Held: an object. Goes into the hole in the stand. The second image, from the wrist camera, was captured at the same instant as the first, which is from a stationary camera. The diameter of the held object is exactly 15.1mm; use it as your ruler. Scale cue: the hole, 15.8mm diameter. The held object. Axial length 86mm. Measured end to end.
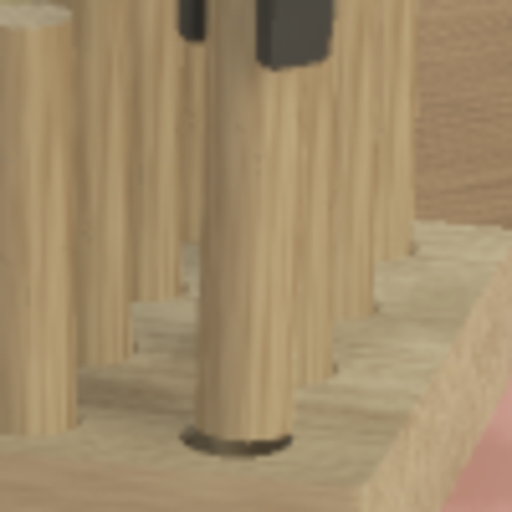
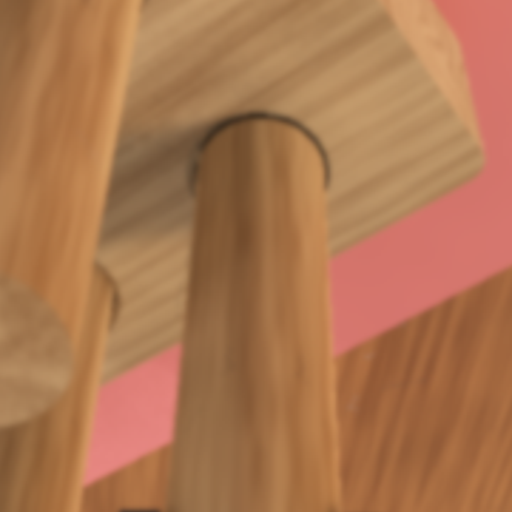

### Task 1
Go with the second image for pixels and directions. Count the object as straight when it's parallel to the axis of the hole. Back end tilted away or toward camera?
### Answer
toward

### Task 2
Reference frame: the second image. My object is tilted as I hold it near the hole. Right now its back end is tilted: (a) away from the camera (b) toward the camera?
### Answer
b

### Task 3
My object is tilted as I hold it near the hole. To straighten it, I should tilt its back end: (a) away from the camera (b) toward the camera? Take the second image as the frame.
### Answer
a

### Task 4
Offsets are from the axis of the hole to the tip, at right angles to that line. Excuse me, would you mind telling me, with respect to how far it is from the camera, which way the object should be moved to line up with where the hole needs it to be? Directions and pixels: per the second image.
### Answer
Farther from the camera

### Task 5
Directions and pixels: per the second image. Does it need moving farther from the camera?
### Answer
Yes.
